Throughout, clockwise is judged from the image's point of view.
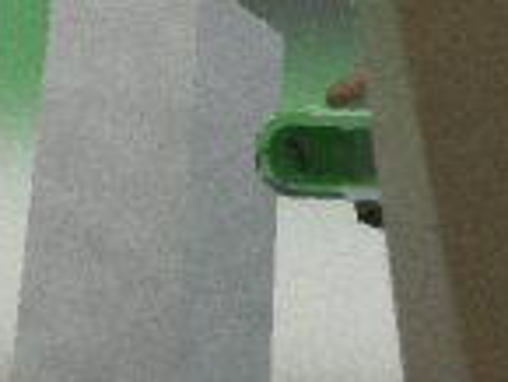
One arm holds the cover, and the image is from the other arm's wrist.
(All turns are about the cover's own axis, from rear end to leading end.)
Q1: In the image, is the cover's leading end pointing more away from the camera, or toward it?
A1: Toward
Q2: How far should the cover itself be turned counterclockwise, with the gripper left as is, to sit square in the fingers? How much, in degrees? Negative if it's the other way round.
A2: 17
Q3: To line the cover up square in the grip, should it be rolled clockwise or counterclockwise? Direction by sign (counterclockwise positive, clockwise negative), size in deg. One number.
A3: 17
